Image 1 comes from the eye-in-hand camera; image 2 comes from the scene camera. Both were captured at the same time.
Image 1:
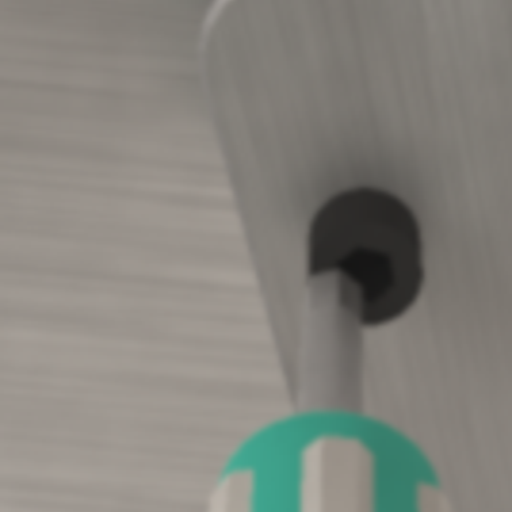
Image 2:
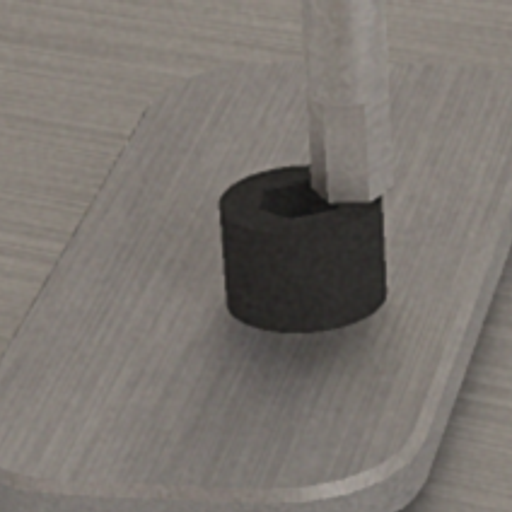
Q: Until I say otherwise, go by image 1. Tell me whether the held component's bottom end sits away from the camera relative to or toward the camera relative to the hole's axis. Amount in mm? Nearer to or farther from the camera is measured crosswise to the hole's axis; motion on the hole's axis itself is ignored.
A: away, 2.4 mm
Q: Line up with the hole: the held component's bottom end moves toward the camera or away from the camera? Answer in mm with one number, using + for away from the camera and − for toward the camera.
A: -2.4
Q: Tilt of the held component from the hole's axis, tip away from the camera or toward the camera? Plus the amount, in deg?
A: 0°
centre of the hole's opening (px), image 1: x=365, y=275
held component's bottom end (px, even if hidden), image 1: x=332, y=292
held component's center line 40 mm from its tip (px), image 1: x=329, y=468
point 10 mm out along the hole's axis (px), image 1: x=365, y=314
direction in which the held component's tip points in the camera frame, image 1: [-0.02, -0.60, 0.80]
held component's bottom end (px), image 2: x=352, y=191
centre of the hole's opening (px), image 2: x=300, y=198
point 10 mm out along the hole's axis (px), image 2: x=294, y=96
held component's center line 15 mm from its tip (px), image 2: x=344, y=37
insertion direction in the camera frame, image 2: [0.10, 0.85, 0.52]
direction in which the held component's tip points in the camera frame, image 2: [0.10, 0.85, 0.52]
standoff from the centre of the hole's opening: 0.1 mm
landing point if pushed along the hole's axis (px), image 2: x=353, y=193
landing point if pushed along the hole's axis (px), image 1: x=332, y=292
